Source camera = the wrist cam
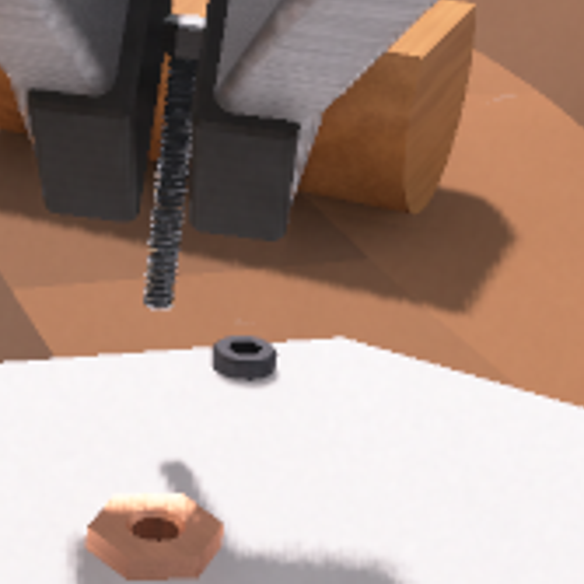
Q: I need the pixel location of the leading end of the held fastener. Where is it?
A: (157, 305)
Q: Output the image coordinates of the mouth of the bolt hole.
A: (155, 524)
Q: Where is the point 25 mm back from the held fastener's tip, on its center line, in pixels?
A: (187, 35)
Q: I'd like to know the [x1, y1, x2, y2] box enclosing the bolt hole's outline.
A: [131, 512, 179, 537]
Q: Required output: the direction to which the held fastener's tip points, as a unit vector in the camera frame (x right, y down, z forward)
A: [-0.10, 0.91, 0.41]
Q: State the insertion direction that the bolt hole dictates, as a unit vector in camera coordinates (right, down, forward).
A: [-0.05, 0.85, 0.52]
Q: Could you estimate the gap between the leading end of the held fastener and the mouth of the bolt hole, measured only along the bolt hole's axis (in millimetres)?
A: 8.9 mm
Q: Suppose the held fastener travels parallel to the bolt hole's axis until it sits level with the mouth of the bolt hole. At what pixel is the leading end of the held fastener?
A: (152, 389)
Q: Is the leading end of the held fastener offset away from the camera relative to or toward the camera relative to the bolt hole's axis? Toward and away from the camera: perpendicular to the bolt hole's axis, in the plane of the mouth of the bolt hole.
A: Away
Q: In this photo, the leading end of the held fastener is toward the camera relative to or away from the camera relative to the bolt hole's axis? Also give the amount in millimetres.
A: Away, 24.2 mm
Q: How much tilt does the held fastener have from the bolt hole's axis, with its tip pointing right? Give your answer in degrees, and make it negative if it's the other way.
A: -2
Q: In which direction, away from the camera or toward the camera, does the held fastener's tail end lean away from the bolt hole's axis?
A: Away
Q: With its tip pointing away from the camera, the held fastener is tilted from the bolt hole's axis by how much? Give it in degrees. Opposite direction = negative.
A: -7
